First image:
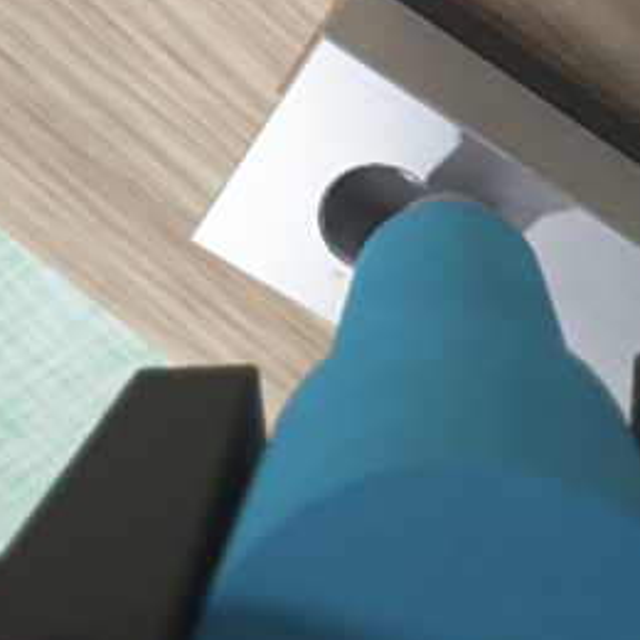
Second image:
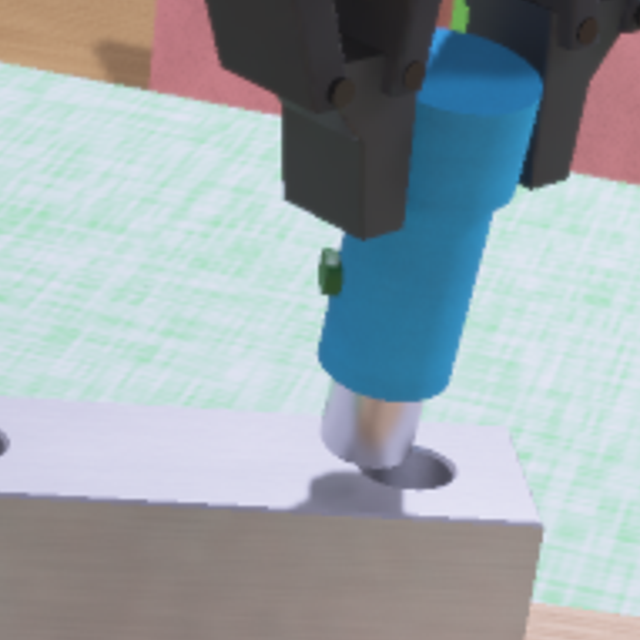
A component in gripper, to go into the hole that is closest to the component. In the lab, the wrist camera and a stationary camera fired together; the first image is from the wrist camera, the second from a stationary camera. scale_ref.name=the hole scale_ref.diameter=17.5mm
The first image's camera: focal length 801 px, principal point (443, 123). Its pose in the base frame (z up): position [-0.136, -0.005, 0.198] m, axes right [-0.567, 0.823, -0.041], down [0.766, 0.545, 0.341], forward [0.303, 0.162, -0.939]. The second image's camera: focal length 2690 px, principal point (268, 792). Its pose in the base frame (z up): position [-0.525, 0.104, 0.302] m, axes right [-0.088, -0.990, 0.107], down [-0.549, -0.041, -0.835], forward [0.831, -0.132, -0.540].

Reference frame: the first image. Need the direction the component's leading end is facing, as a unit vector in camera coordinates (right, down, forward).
[0.00, -0.19, 0.98]

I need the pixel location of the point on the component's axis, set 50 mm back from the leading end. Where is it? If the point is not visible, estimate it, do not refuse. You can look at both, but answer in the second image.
(424, 197)

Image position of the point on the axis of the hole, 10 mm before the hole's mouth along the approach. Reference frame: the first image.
(370, 252)

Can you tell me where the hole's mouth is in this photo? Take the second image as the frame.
(406, 466)

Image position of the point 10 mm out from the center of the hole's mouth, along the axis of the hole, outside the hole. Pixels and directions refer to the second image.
(413, 416)

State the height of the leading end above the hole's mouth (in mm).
7 mm

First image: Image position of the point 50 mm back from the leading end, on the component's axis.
(450, 450)

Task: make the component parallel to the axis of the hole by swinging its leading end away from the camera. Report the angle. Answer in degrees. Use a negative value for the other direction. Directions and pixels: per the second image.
-8

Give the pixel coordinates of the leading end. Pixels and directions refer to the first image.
(446, 247)

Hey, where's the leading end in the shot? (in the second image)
(365, 441)

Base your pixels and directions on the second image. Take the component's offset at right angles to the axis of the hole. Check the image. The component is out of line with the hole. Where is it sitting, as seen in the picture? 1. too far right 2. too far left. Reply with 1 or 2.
2

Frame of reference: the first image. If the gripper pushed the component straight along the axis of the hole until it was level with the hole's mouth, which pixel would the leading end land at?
(448, 225)

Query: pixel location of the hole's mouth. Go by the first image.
(378, 220)

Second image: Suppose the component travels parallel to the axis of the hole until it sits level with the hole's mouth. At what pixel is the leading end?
(360, 477)

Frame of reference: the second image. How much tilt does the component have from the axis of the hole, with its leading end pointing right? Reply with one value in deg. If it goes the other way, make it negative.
-5

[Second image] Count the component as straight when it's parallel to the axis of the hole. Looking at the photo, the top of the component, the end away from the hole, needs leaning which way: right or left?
left

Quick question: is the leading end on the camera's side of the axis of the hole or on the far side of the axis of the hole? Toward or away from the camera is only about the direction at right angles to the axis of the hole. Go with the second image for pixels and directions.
Camera's side

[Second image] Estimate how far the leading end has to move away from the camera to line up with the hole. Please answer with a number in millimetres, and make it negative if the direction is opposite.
7

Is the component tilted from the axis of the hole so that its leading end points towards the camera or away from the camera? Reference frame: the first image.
Away

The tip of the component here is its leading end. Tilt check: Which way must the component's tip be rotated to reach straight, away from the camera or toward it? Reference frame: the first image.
The tip must be rotated 9° toward the camera.

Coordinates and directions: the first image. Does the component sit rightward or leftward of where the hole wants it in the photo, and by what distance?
Rightward, 11 mm

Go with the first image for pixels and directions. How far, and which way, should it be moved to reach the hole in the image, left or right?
11 mm left

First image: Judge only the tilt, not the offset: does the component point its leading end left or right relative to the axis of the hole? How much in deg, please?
Left, 1 deg

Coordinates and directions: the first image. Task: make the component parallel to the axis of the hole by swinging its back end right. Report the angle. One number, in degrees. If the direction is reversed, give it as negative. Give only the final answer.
-1
